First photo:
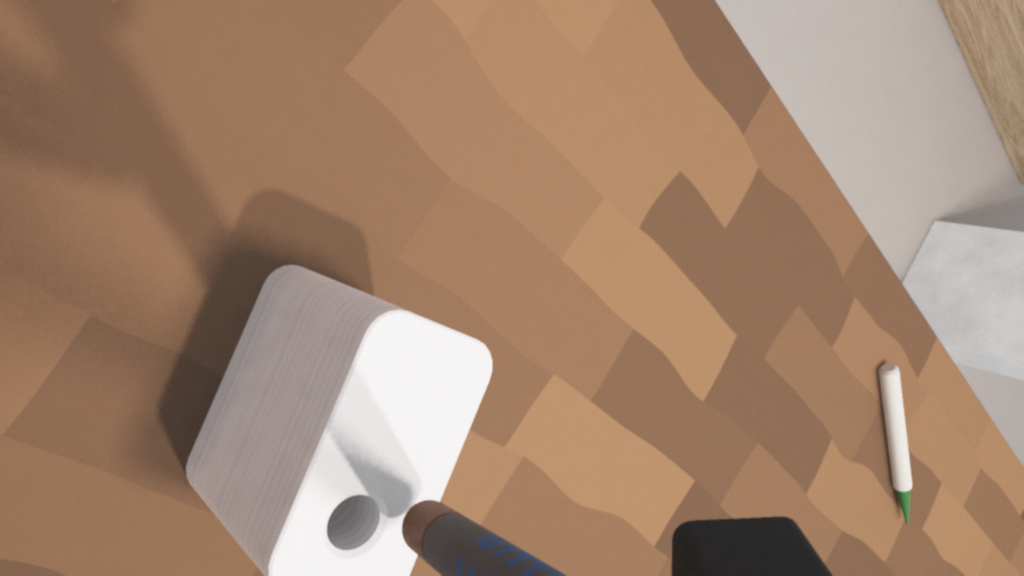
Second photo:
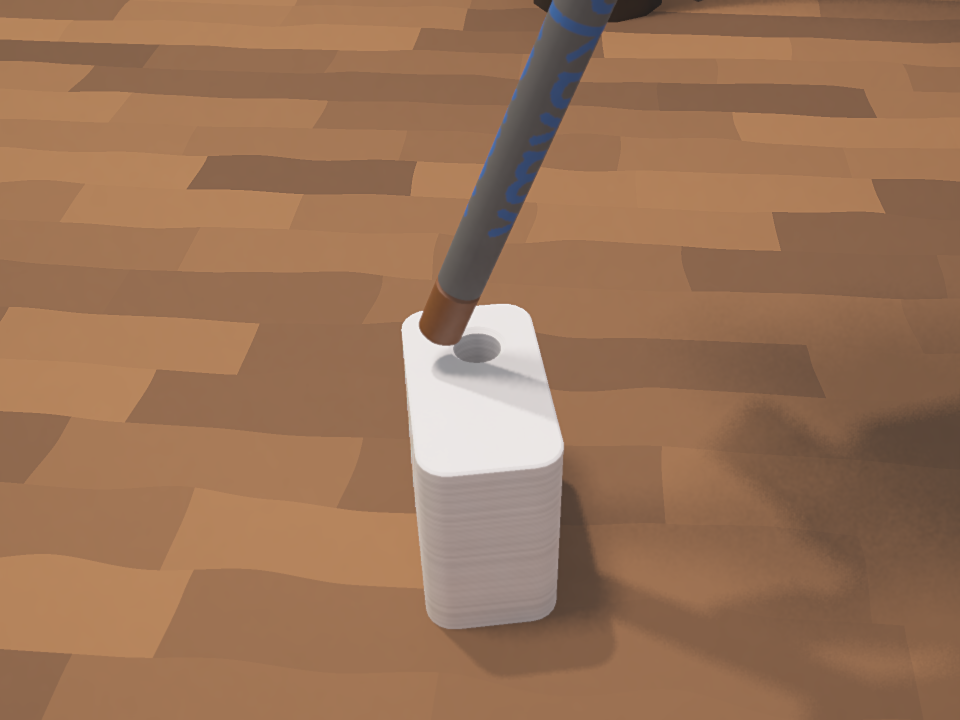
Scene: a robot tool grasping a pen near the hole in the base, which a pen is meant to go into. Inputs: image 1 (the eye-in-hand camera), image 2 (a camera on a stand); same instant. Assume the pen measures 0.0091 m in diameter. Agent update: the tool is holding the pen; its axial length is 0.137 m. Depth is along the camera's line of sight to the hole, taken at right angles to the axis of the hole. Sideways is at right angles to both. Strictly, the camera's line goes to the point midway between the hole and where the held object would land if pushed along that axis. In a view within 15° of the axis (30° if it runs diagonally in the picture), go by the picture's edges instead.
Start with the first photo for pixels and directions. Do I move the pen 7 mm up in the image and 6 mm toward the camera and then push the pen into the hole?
No. That move goes the wrong way. Tilt the pen's rear end 20.5 degrees away from the camera, pivoting on its leading end. Shift the pen 7 mm down in the image and 6 mm toward the camera. Then push it straight in.
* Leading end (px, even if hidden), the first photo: [426, 525]
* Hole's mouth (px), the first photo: [356, 524]
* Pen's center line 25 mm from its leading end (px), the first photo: [475, 560]
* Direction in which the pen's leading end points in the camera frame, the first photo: [-0.37, 0.06, 0.93]
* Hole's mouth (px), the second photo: [477, 344]
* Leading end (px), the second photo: [438, 332]
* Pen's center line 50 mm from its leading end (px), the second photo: [527, 130]
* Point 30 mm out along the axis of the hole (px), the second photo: [474, 220]
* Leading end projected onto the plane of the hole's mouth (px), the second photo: [440, 361]
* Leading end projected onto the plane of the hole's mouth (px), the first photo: [404, 508]
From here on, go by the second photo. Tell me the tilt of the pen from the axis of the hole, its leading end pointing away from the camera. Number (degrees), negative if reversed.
+6.5
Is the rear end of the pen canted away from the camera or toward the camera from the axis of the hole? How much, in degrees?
Toward, 6.5 degrees
